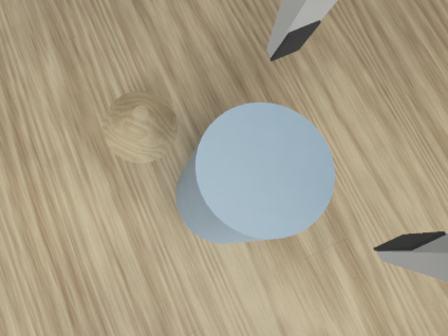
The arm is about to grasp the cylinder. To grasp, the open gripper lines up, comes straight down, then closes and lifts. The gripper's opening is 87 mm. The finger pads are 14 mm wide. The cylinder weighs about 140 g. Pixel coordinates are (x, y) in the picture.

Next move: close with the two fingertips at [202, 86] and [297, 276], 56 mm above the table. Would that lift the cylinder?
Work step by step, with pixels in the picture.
Way in: clear.
The fingers overlap it by 22 mm from their tips.
Width at the pads: 50 mm
Once gripped, the pads press on it head-on.
Weight: about 140 g
Center of mass: [239, 184], 0 mm horizontally from the middle of where it's gripped
The pads can hold that.
Answer: Yes.
